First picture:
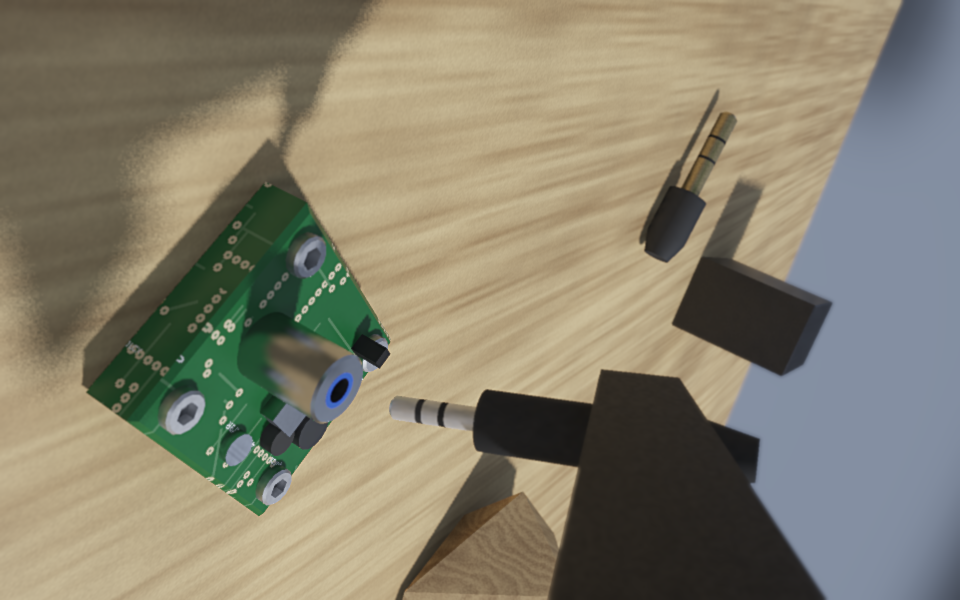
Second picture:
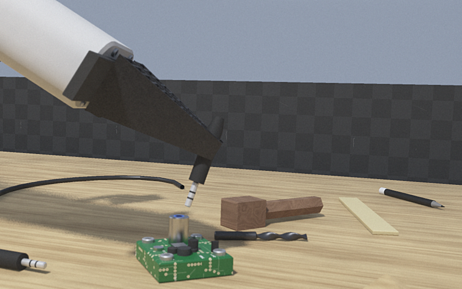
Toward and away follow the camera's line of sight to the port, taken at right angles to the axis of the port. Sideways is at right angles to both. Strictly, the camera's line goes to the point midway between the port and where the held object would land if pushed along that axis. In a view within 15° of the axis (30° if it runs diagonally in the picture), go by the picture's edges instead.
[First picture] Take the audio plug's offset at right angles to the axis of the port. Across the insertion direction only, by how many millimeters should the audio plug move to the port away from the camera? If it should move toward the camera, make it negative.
-5.4 mm
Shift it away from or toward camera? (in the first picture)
Toward
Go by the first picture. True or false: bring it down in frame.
True
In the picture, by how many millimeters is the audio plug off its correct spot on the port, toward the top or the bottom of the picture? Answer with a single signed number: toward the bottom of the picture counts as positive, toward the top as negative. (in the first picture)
-1.9 mm
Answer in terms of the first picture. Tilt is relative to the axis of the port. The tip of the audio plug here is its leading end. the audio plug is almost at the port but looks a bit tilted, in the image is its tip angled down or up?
its tip is angled down.
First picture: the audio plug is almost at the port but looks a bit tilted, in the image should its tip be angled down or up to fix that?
its tip should be angled up.
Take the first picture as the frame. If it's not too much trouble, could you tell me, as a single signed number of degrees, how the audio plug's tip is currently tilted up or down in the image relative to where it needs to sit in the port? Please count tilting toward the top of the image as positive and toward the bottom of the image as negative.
-20°
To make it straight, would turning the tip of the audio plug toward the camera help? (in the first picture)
No
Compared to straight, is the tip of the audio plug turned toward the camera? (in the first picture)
Yes
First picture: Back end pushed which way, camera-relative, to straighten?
Toward the camera.
